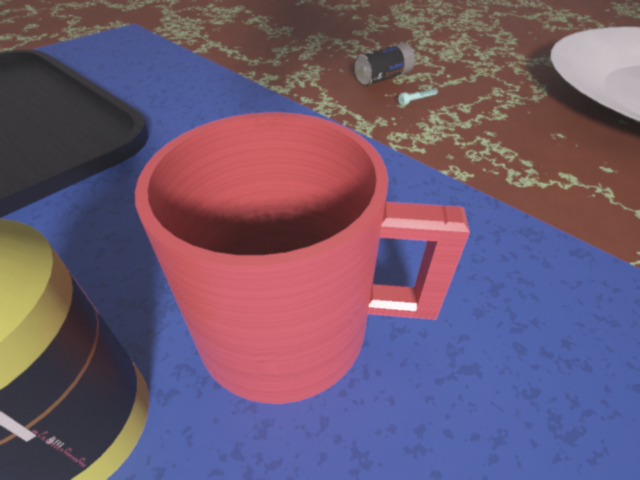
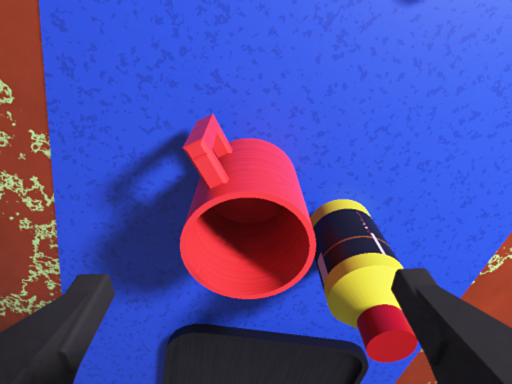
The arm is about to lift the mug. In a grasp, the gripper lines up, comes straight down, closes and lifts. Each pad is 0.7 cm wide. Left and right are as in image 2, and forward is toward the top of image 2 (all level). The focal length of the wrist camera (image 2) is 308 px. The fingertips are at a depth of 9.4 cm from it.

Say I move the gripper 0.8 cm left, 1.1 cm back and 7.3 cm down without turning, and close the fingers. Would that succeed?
No

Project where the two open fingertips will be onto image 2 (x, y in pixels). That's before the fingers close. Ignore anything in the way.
[155, 198] and [316, 195]

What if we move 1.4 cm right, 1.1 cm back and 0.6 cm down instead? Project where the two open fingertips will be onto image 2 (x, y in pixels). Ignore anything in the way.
[170, 292] and [419, 288]

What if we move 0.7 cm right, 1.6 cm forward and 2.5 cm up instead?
[82, 315] and [489, 307]

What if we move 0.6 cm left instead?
[91, 284] and [371, 279]

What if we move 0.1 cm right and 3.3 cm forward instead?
[88, 189] and [422, 184]
